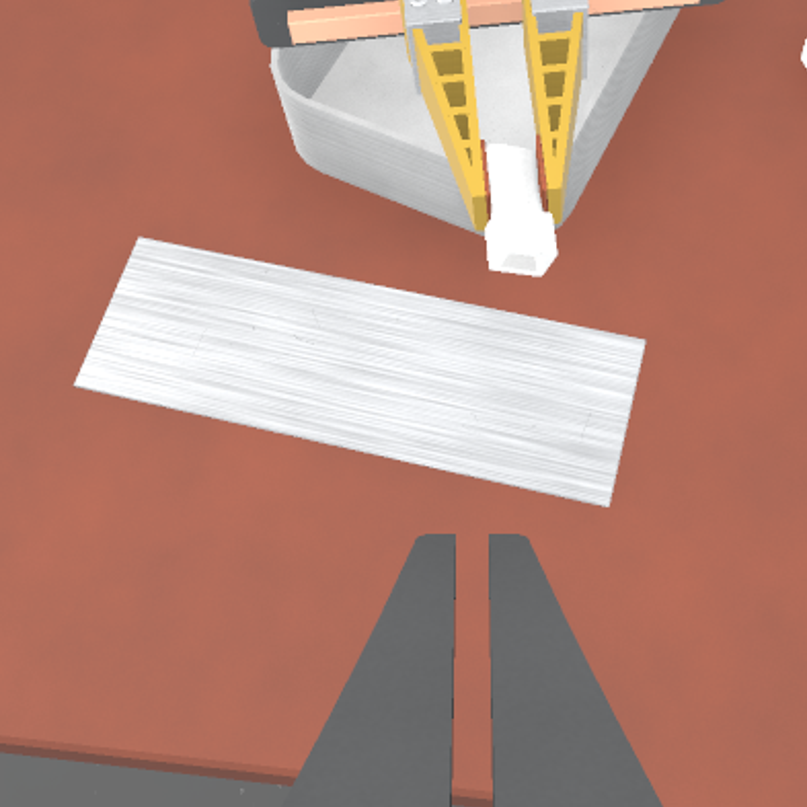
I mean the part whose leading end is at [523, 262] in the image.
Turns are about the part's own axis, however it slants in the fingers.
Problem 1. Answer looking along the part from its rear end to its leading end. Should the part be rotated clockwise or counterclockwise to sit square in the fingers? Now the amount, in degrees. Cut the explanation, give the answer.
Clockwise, 24°
